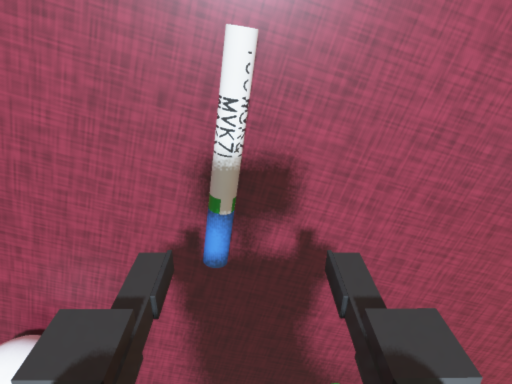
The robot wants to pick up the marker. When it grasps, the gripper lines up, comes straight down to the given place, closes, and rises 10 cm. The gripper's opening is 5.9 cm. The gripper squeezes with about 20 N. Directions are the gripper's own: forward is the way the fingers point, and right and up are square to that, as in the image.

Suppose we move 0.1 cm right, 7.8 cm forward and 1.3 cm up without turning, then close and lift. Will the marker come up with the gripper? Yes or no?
Yes

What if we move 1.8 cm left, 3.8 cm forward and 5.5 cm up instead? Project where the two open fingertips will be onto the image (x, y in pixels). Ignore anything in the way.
(136, 96) and (278, 98)

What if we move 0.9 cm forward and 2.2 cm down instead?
(182, 288) and (316, 287)
